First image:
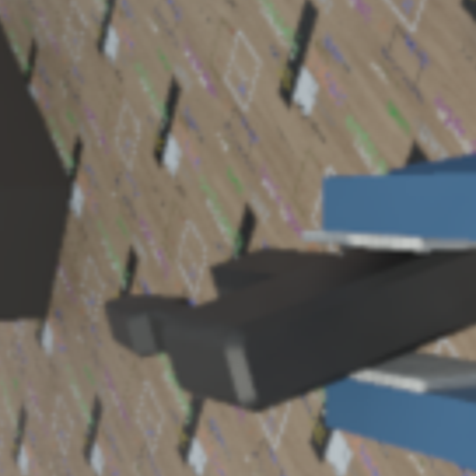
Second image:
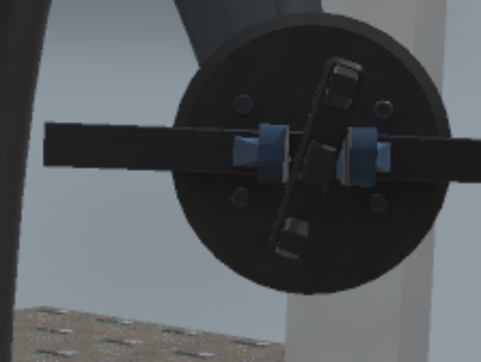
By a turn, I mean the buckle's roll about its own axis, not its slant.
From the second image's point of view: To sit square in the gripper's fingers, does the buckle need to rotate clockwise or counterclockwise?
counterclockwise
